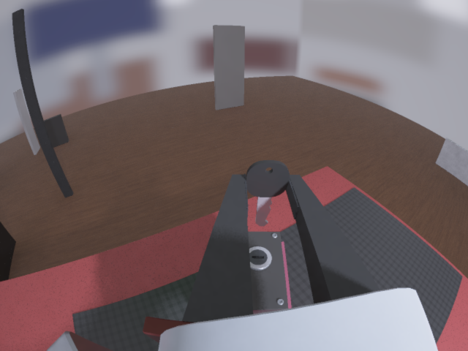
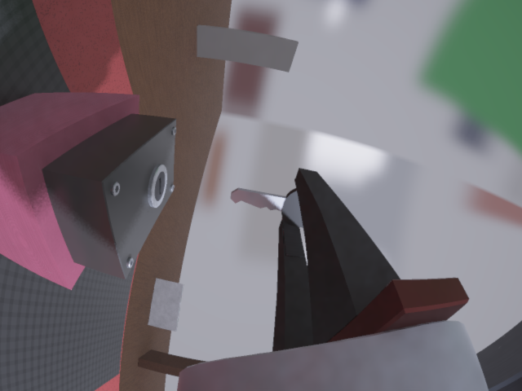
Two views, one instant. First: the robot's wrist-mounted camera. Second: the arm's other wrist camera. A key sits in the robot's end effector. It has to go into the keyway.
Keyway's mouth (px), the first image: (258, 257)
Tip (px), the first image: (261, 225)
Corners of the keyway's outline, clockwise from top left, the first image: (252, 255), (263, 256), (264, 258), (252, 258)
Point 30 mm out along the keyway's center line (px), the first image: (261, 233)
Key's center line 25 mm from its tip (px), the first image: (265, 197)
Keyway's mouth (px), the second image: (160, 186)
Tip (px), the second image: (230, 195)
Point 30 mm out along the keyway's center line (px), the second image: (218, 196)
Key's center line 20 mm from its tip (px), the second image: (270, 202)
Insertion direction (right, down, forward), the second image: [-0.98, -0.17, -0.10]
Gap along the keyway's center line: 35.6 mm
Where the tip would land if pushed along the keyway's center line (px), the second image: (162, 182)
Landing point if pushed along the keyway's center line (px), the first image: (257, 253)
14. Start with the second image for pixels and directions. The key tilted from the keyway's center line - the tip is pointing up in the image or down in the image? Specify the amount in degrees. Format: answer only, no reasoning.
0.2° up
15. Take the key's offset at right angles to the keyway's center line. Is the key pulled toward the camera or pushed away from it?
pushed
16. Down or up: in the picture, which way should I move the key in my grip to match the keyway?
down
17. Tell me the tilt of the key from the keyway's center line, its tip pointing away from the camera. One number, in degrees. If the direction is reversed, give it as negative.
0.4
